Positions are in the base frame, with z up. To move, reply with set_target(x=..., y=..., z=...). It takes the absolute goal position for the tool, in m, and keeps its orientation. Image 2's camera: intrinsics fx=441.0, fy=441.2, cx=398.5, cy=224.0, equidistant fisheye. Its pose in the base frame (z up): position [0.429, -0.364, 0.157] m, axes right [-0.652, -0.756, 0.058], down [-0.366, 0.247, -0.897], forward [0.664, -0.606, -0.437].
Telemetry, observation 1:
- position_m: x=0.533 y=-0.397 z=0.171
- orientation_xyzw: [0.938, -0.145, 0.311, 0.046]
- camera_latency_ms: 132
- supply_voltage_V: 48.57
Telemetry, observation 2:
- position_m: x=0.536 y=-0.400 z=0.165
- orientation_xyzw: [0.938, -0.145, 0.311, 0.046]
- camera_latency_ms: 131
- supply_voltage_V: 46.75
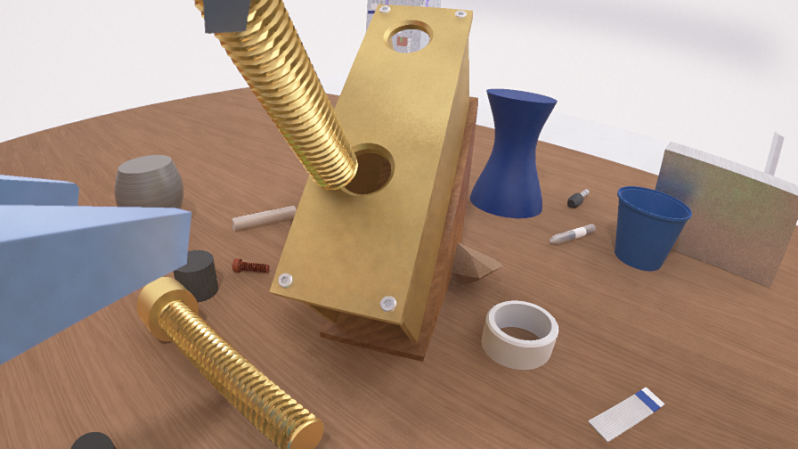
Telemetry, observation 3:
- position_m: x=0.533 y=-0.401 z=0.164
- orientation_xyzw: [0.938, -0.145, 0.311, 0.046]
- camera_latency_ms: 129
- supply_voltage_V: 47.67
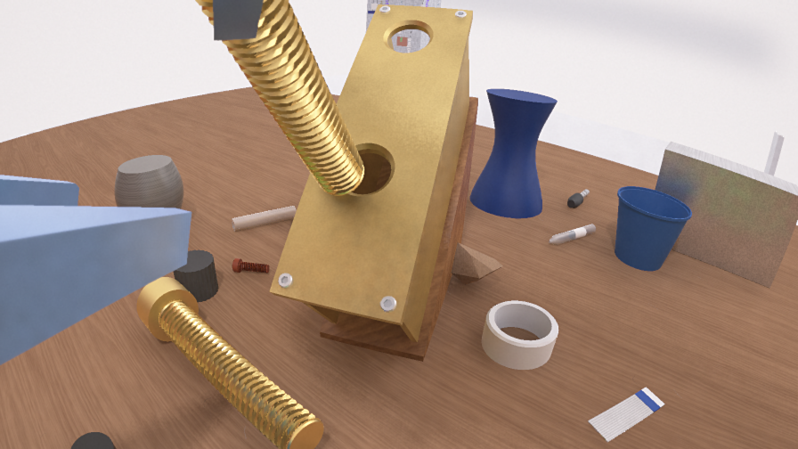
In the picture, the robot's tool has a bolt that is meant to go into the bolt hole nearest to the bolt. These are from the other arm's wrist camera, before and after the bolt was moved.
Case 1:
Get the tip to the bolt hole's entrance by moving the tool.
set_target(x=0.528, y=-0.409, z=0.167)

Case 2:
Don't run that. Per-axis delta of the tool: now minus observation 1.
x=0.000 y=-0.004 z=-0.007

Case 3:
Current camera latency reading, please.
129 ms
